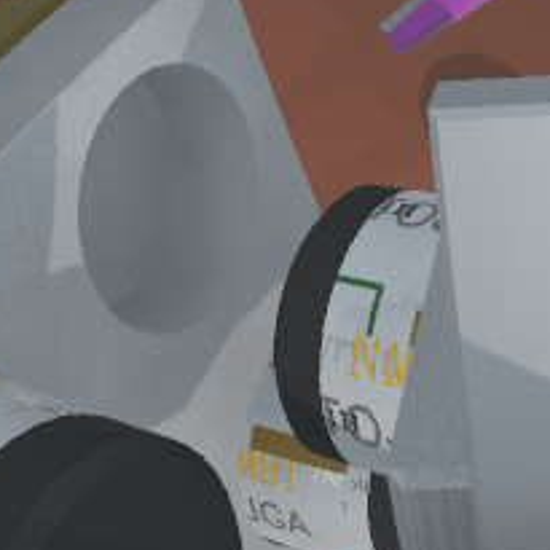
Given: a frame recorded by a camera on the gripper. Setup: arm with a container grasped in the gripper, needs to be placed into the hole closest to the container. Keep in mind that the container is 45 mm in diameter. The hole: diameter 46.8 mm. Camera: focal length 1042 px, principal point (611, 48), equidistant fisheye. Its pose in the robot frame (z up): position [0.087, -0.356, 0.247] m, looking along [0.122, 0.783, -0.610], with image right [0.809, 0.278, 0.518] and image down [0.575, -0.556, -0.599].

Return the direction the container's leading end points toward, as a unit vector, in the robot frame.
[-0.78, 0.02, -0.63]
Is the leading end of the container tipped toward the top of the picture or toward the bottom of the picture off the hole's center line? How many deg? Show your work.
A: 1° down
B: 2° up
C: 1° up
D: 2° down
Leading end at (347, 319)
10 mm back along its center line: (401, 332)
If it were straight, that would be at (401, 329)
The difference has a component of 2.4 px toward the bottom of the picture
At about 6.31 px/mm, that's 2.4 / 6.31 = 0.4 mm
Its tail end leans asin(0.4 / 10) = 2° that way, so its leading end points toward the top of the picture
Answer: B
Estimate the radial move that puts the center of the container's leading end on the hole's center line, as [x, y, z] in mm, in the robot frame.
[-10.6, 5.5, 12.2]
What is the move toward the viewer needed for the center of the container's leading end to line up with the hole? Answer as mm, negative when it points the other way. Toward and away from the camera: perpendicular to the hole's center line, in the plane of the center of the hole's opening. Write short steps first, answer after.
Leading end at (347, 319), hole at (175, 200)
Gap along the axis ≈ 32.5 mm
Pushed straight in, it lands at (194, 288)
Its miss has a component of 32.1 px away from the viewer
Scale that way ≈ 3.66 px/mm
Offset = 32.1 / 3.66 = 8.8 mm
Answer: 8.8
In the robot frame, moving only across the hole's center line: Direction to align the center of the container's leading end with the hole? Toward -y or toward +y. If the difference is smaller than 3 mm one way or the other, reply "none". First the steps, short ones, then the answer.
Move toward the bottom of the picture ≈ -14.6 mm, along [0.42, -0.76, -0.49]
Move away from the viewer ≈ -8.8 mm, along [0.50, 0.65, -0.58]
y: -14.6 × -0.76 + -8.8 × 0.65 = 5.4 mm
Answer: +y
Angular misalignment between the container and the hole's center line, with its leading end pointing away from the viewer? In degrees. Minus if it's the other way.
-1
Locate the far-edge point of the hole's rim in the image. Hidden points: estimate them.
(254, 219)
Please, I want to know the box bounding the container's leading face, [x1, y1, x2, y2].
[274, 195, 407, 442]
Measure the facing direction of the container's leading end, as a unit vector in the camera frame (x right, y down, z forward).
[-0.95, -0.08, 0.30]
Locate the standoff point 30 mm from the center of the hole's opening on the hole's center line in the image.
(318, 222)
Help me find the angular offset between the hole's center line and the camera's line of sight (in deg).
49
